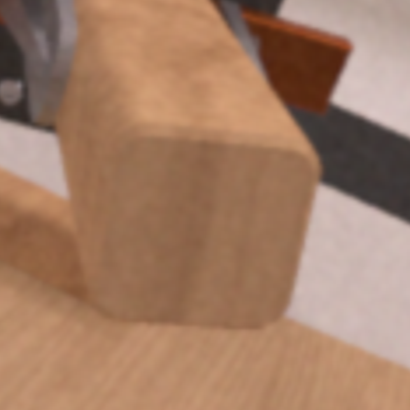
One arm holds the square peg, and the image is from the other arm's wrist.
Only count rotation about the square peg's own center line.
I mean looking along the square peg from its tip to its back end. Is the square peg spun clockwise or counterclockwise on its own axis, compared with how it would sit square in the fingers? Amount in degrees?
10° counterclockwise
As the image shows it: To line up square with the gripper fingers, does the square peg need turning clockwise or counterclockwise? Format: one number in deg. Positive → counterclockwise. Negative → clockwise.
-10
